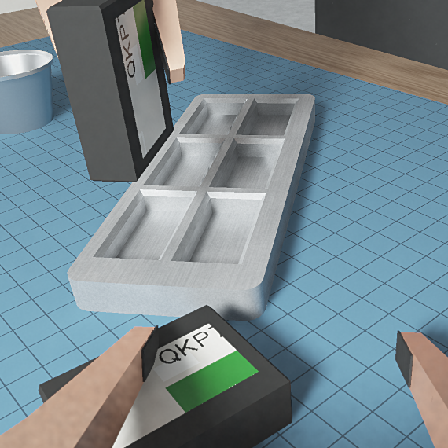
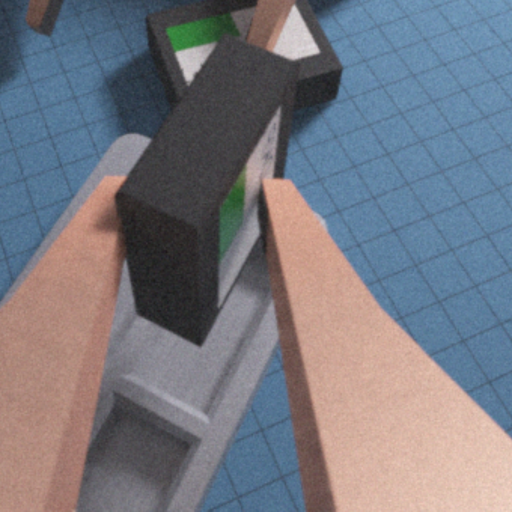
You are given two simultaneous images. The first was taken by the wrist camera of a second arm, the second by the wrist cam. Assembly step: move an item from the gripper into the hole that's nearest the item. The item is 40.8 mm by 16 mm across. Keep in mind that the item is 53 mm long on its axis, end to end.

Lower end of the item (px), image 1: [135, 155]
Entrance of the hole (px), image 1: [149, 221]
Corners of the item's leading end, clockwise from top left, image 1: [135, 132], [171, 133], [135, 182], [94, 181]
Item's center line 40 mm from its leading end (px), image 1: [110, 36]
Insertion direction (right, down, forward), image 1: [0.05, 0.80, 0.59]
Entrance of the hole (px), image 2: [211, 311]
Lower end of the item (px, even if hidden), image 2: [212, 256]
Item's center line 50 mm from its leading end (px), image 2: [211, 132]
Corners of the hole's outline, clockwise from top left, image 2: [216, 223], [286, 256], [206, 413], [130, 371]
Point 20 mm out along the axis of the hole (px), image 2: [211, 278]
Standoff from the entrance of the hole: 28.0 mm
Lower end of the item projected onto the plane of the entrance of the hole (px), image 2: [212, 304]
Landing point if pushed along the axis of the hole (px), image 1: [149, 224]
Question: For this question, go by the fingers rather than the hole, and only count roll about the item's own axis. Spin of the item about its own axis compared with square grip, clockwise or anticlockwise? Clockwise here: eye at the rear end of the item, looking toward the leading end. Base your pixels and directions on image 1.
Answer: Clockwise
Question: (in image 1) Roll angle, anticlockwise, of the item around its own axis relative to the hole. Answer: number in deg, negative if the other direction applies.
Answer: 0
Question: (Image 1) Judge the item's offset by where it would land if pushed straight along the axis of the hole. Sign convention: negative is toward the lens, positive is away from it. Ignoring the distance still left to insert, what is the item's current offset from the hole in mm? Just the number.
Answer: -1.9
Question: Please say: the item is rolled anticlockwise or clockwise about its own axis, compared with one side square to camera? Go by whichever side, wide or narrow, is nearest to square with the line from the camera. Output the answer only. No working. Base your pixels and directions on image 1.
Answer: Clockwise
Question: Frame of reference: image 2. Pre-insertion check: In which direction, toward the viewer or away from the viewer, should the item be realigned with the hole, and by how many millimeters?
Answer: Toward the viewer, 1.9 mm
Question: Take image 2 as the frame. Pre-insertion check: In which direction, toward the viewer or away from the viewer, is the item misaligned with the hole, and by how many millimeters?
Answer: Away from the viewer, 1.9 mm
